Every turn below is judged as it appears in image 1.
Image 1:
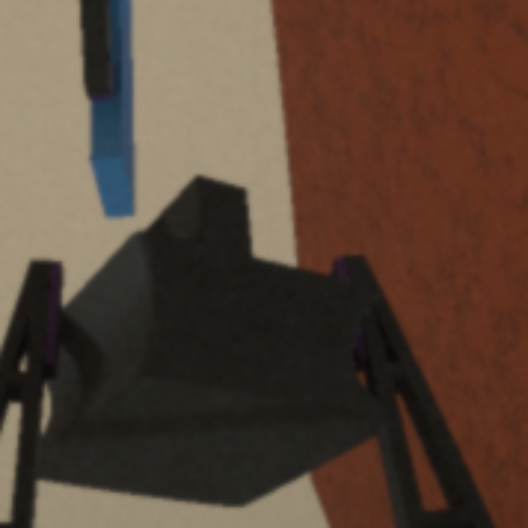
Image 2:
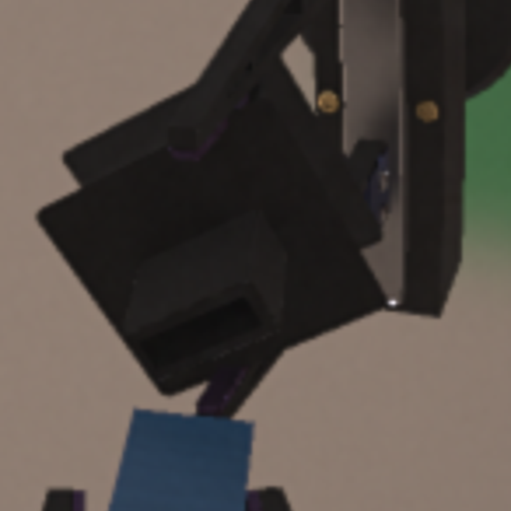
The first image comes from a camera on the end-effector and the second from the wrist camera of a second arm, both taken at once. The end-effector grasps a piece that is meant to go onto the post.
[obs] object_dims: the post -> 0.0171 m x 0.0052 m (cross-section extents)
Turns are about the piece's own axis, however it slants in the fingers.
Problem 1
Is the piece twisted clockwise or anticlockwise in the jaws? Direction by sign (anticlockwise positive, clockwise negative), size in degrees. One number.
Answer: -26
